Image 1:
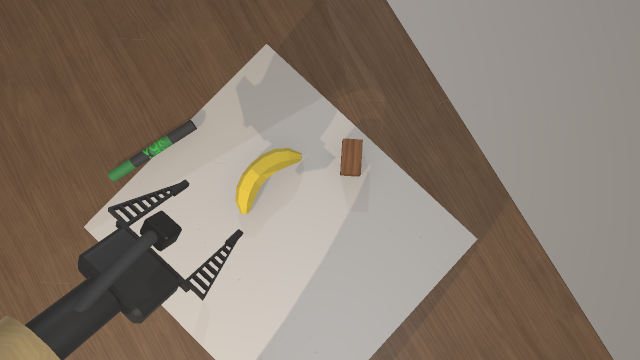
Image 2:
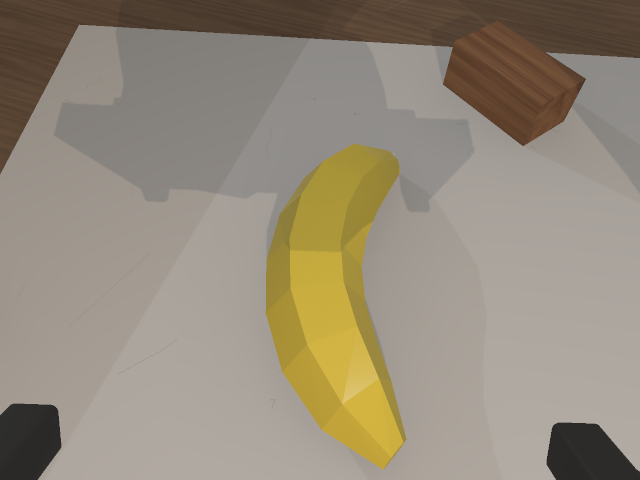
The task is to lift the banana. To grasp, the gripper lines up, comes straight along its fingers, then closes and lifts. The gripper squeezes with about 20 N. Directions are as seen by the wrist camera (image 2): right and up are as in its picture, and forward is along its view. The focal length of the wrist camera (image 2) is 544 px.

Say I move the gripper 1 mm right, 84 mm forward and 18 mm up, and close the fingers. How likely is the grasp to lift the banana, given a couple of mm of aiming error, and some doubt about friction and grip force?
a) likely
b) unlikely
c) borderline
a
